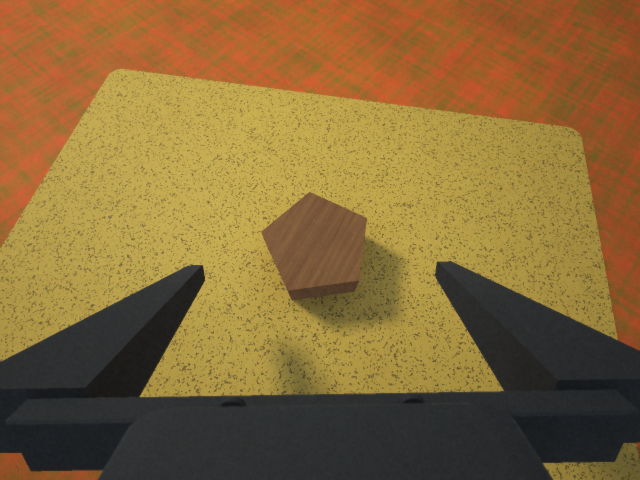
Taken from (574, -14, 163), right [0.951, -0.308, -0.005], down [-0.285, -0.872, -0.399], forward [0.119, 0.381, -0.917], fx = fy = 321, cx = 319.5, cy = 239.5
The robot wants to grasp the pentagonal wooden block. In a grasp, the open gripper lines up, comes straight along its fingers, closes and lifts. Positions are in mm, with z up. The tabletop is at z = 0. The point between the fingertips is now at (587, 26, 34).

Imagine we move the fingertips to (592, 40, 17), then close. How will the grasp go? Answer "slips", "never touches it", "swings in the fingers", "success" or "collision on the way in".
success

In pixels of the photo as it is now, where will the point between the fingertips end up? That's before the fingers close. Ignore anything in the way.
(321, 250)

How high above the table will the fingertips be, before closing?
17 mm

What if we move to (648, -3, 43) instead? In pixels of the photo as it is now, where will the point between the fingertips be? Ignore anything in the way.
(495, 283)

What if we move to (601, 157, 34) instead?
(273, 58)
